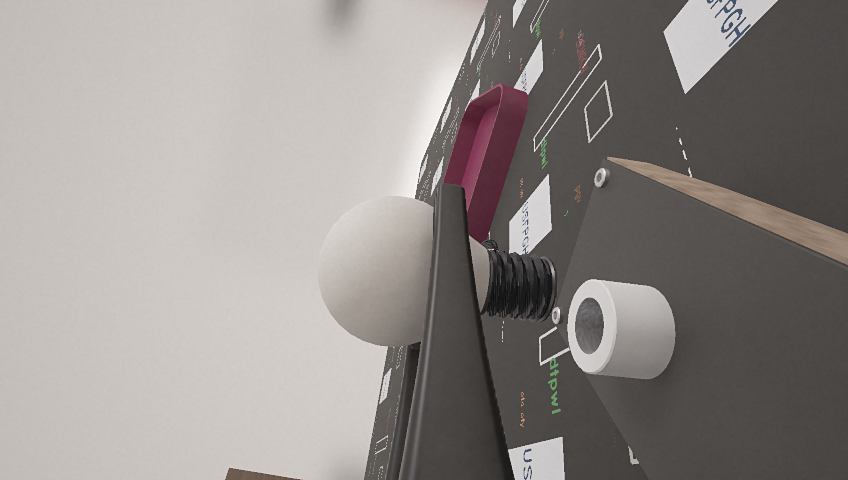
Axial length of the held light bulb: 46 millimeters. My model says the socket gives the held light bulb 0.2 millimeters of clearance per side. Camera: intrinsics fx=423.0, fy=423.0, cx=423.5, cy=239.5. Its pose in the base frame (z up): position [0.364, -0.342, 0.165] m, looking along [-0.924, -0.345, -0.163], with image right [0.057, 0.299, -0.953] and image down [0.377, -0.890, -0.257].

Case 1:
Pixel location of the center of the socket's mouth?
(588, 325)

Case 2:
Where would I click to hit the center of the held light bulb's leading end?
(544, 289)

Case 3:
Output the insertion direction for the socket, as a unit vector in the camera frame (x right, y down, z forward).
[0.99, 0.12, 0.11]

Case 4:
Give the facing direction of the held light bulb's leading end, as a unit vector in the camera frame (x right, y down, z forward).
[0.98, 0.14, 0.13]

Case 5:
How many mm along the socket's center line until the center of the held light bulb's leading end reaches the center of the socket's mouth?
20.7 mm

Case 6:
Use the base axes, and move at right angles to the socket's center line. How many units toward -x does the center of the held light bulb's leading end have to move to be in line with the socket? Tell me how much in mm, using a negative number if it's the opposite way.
13.7

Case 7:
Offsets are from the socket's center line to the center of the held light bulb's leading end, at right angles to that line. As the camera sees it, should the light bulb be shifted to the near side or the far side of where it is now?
the far side

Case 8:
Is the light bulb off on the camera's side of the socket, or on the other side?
the camera's side

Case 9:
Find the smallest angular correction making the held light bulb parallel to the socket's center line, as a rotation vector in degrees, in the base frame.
[1, -1, 0]

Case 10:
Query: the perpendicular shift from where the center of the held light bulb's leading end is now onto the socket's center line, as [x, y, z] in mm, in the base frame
[-13.7, -15.3, -2.3]

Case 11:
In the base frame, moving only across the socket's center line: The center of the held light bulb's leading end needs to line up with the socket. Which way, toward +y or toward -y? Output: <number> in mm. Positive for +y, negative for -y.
-15.3

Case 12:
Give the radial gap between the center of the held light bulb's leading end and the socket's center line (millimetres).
20.7
